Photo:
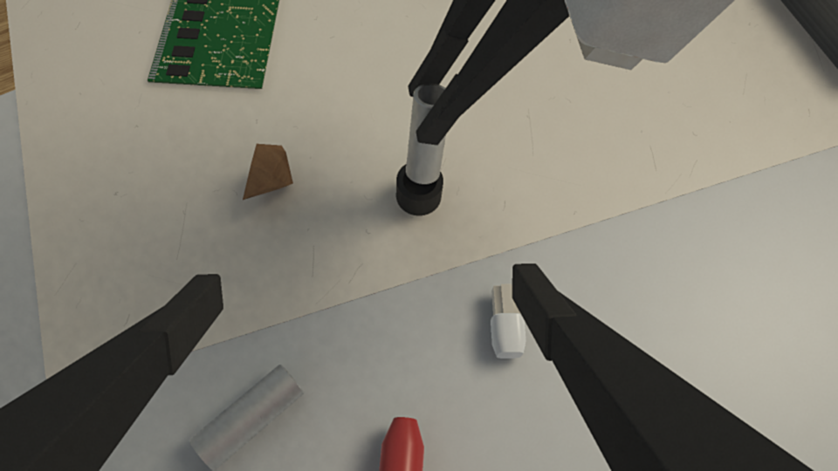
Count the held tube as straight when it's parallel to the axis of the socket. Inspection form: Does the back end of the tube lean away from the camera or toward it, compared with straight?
The back end leans 12.2° away from the camera.
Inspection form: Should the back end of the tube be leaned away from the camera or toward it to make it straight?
The back end should be leaned 12.2° toward the camera.
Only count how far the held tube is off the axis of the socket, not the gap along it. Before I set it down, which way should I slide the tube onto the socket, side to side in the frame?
Left
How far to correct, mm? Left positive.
1.1 mm
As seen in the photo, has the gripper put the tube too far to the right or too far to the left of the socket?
It has put it too far to the right.
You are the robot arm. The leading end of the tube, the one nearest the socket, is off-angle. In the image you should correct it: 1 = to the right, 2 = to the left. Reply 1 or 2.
1
